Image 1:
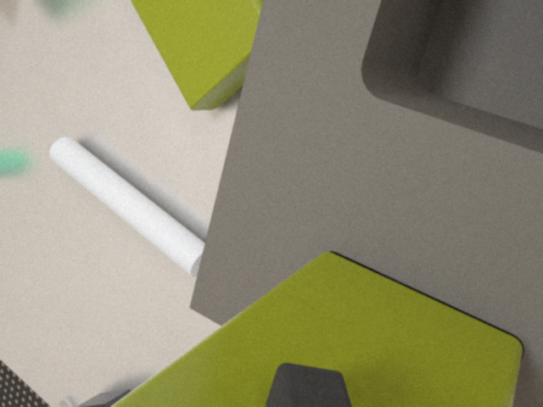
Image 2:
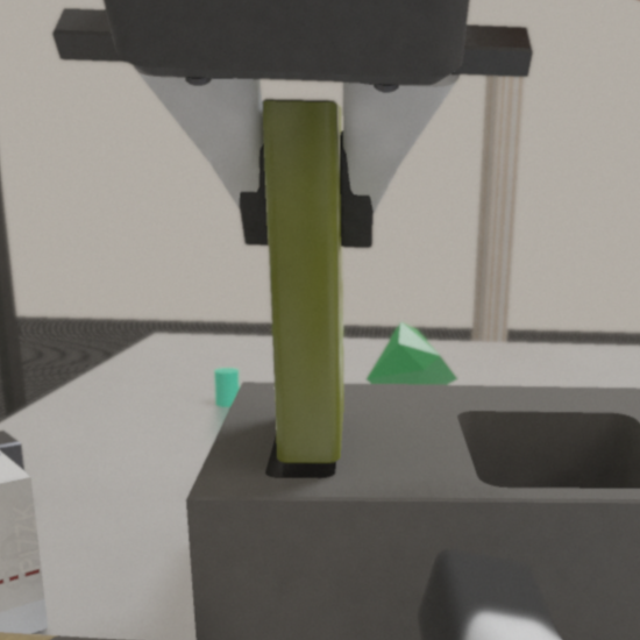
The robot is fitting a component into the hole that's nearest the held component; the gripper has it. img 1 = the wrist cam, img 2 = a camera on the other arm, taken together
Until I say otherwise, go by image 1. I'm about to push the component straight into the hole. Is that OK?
No. Move the component 2.0 mm down in the image. Then slide it straight in.

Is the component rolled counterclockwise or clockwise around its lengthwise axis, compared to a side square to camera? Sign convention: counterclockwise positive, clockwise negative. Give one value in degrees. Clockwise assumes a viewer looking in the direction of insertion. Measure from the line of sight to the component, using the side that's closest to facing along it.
10
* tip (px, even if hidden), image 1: (404, 322)
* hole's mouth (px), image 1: (405, 324)
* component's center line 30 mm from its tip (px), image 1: (356, 394)
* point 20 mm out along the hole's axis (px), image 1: (377, 365)
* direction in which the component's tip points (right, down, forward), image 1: [0.47, -0.21, 0.86]
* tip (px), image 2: (313, 430)
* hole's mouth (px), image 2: (305, 442)
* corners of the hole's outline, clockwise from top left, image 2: (281, 413), (340, 413), (335, 478), (263, 478)
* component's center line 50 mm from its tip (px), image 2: (309, 240)
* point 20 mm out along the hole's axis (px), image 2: (304, 371)
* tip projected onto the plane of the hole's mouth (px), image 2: (313, 442)
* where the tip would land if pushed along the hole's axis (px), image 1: (409, 316)

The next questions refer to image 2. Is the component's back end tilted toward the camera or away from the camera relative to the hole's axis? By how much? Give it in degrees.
0°
